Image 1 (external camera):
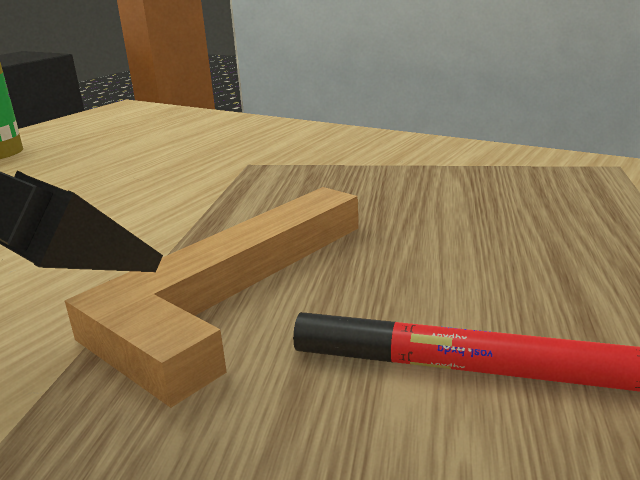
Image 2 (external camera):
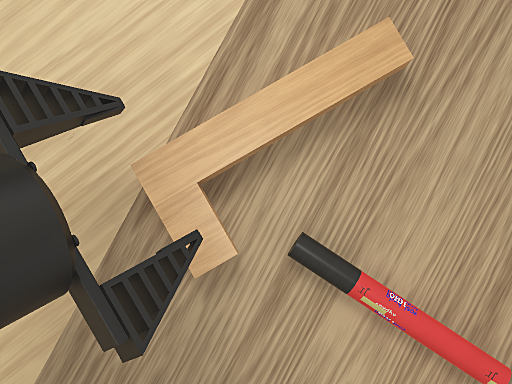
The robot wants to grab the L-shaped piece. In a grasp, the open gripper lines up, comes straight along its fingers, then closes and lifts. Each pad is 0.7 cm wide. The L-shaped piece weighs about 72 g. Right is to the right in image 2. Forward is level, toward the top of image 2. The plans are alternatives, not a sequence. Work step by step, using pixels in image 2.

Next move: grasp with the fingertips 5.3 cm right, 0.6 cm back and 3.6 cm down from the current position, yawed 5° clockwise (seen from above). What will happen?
Open fingertips: (236, 131) and (290, 244)
Their height above the table: 1.3 cm
Way in: a finger hits the L-shaped piece at (213, 138).
Answer: A finger hits the L-shaped piece on the way in.

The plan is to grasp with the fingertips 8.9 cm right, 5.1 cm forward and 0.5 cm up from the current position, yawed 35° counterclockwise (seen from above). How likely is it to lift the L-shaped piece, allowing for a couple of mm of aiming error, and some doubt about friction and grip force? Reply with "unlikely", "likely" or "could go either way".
Open fingertips: (270, 38) and (399, 96)
Their height above the table: 5.4 cm
Way in: clear.
Between the pads: nothing. They close 4.0 cm to the side of it.
Answer: unlikely

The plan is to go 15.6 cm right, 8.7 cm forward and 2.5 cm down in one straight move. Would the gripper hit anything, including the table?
Path of the gripper's tip: (158, 170) to (447, 20)
Height above the table: 4.9 cm to 2.4 cm
Nothing is in the way.
Answer: No.

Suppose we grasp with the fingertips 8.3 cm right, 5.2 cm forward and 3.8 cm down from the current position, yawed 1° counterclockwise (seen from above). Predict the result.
Open fingertips: (281, 35) and (346, 139)
Their height above the table: 1.1 cm
Way in: clear.
The fingers overlap it by 1.8 cm from their tips.
Width at the pads: 2.7 cm
Once gripped, the pads press on it head-on.
Weight: about 72 g
Center of mass: (256, 139)
The pads can hold that.
Answer: It's held firmly, and lifts cleanly.

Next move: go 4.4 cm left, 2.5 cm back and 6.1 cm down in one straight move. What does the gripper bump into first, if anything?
Path of the gripper's tip: (158, 170) to (103, 219)
Height above the table: 4.9 cm to -1.2 cm
After 6.1 cm, a finger hits the table at (81, 158).
Answer: The table

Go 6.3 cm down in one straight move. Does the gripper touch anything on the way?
Path of the gripper's tip: (158, 170) to (176, 179)
Height above the table: 4.9 cm to -1.3 cm
After 2.7 cm, a finger hits the L-shaped piece at (197, 234).
Answer: Yes

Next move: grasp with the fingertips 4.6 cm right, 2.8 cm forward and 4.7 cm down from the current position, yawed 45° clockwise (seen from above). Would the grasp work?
Open fingertips: (235, 189) and (263, 73)
Their height above the table: 0.3 cm
Way in: a finger hits the L-shaped piece at (187, 178).
Answer: No

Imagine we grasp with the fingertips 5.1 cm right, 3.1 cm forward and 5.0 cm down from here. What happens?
Open fingertips: (229, 76) and (289, 178)
Their height above the table: -0.1 cm
Way in: a finger hits the table at (219, 79).
Answer: A finger hits the table on the way in.
